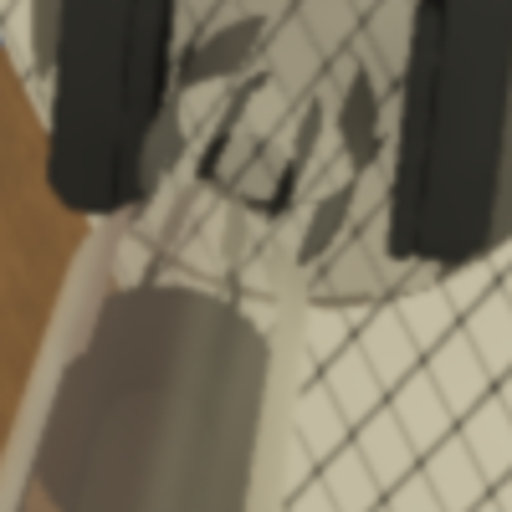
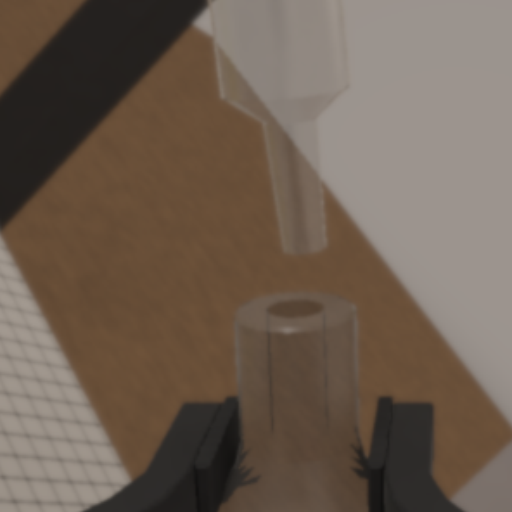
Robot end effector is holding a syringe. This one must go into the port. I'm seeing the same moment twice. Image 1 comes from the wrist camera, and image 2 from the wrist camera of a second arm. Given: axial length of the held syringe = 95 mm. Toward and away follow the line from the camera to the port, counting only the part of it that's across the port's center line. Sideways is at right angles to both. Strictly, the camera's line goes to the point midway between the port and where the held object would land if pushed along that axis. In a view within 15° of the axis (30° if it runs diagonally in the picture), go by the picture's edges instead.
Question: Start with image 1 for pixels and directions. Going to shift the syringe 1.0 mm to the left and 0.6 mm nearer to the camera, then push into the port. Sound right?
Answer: Not yet. That move goes the wrong way. Swing the syringe's rear end 4° to the left and 2° further from the camera, pivoting on its tip. Move the syringe 1.0 mm to the right and 0.6 mm nearer to the camera. Then push it straight in.
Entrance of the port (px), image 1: [245, 180]
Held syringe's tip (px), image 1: [208, 214]
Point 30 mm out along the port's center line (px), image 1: [160, 355]
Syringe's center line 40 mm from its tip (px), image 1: [144, 481]
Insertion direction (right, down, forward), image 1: [0.08, -0.30, 0.95]
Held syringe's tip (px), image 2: [305, 248]
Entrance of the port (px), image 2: [295, 308]
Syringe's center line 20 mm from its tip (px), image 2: [282, 57]
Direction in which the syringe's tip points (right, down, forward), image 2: [0.08, 0.97, 0.24]
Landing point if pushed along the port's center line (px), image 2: [307, 308]
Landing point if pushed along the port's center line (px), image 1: [225, 180]
